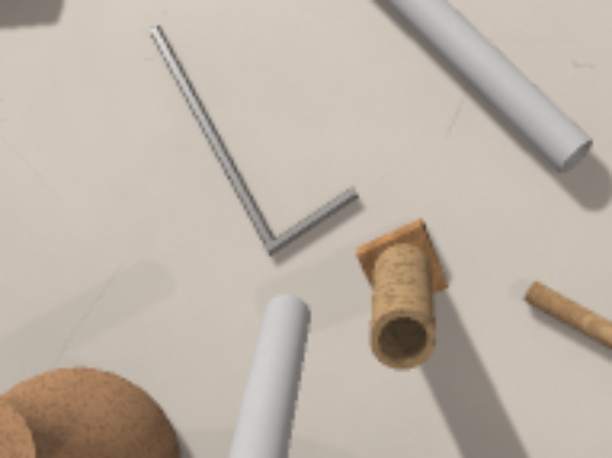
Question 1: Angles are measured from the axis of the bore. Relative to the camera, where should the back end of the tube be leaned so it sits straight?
Toward the camera

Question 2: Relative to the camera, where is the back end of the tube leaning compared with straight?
Away from the camera

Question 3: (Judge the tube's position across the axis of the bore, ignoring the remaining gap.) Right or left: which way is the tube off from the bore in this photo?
It's off to the left.

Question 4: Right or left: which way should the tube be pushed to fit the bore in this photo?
It should be pushed to the right.

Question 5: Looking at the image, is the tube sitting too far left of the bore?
Yes

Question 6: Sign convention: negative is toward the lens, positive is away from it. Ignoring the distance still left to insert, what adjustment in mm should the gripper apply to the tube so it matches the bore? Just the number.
5.5

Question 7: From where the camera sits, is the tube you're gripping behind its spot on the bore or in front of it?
In front
